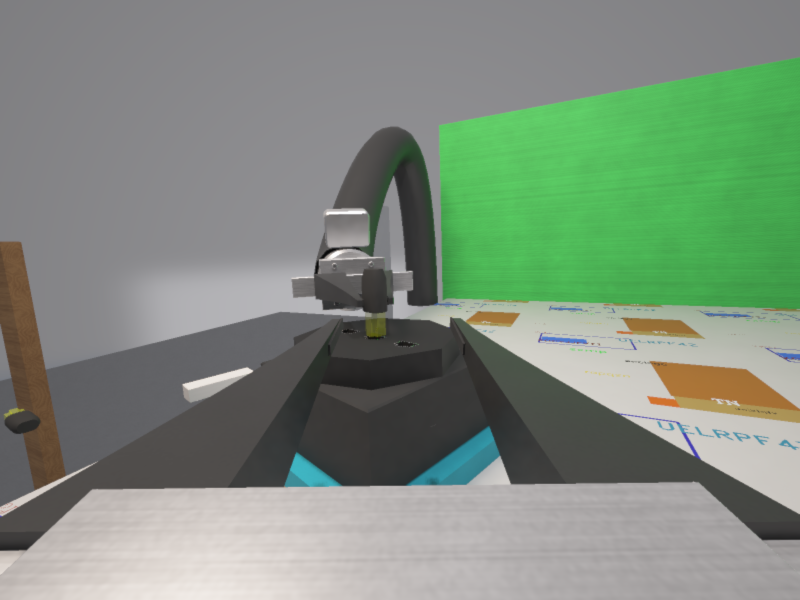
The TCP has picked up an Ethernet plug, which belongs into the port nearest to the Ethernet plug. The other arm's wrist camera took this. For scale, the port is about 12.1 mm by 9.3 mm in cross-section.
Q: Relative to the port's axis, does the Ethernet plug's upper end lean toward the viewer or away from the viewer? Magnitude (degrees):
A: 0°

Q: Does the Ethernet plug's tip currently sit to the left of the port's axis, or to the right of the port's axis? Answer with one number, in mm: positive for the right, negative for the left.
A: 0

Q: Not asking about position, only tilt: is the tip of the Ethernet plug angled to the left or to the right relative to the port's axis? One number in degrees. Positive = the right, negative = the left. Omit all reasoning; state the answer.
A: -1

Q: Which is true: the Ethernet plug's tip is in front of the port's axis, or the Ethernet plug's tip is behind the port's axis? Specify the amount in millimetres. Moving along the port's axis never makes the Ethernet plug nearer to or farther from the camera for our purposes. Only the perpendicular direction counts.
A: Hard to tell from this view: somewhere between 12 mm in front and 0 mm. A closer look or another angle would help.
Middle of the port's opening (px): (375, 337)
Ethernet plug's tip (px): (375, 334)
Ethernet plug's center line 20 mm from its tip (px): (374, 303)
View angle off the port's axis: 76°
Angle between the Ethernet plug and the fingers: 90°
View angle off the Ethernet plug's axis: 76°
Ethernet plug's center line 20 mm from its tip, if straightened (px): (374, 303)
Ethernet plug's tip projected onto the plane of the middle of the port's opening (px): (376, 338)
